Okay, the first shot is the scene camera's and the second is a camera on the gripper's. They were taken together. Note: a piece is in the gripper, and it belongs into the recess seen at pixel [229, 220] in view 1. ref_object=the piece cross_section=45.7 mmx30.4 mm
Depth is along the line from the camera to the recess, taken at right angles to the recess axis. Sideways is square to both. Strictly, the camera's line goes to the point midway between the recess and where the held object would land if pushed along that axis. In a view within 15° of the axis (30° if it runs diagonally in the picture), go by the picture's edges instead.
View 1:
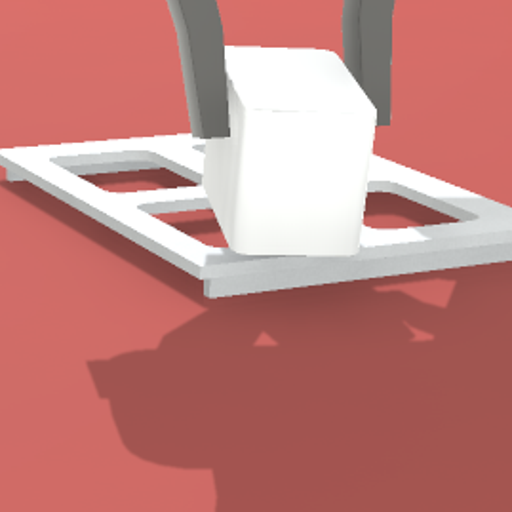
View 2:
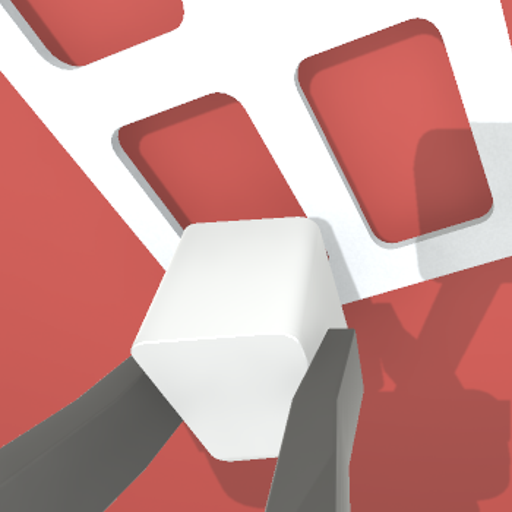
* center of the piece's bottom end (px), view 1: (277, 216)
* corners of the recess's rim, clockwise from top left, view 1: (130, 204), (242, 193), (334, 236), (214, 249)
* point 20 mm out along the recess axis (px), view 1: (231, 140)
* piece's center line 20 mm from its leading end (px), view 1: (286, 137)
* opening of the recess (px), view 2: (229, 207)
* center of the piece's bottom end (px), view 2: (276, 291)
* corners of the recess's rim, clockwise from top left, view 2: (100, 134), (231, 85), (335, 267), (227, 299)
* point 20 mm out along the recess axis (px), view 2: (198, 250)
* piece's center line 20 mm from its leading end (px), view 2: (262, 352)
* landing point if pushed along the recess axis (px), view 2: (282, 278)
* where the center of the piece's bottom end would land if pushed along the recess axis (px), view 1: (276, 240)

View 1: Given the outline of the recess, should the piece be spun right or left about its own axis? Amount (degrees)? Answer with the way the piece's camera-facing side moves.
right, 16°

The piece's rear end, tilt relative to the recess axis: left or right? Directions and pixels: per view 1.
right

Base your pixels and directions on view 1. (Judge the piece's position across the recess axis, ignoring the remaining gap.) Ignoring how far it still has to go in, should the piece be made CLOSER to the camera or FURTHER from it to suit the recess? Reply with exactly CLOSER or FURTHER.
FURTHER

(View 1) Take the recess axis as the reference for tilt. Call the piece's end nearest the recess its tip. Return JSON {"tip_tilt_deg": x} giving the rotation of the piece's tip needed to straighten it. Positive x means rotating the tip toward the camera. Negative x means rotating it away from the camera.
{"tip_tilt_deg": 9}

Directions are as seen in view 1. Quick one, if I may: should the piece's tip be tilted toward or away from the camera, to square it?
Toward

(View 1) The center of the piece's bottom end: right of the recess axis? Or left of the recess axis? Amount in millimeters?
right, 12 mm

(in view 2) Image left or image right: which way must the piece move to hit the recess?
Image left

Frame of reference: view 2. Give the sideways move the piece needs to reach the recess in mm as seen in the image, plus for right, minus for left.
-19 mm

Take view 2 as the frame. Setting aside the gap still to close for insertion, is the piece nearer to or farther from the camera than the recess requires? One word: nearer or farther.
farther
